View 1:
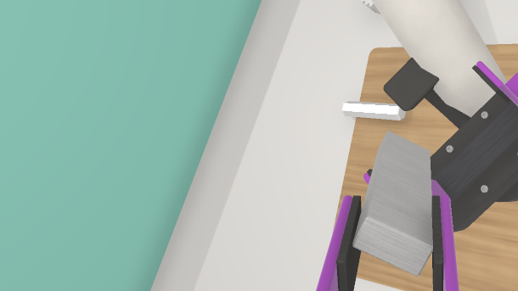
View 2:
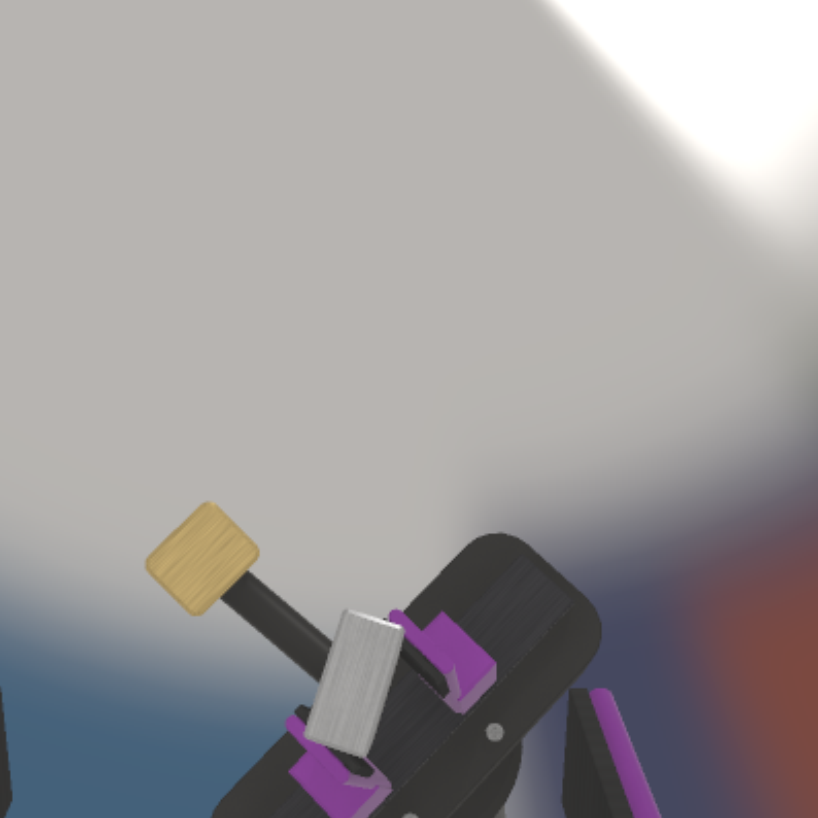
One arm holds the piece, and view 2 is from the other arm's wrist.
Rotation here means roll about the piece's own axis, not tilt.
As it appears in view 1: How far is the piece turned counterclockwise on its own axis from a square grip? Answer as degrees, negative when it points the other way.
-27

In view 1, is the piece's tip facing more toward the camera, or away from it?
away

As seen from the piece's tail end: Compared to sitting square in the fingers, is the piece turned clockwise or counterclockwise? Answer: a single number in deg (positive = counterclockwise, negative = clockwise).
-27

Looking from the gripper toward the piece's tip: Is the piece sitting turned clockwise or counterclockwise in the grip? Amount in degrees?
clockwise, 27°

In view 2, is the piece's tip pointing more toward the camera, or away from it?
toward
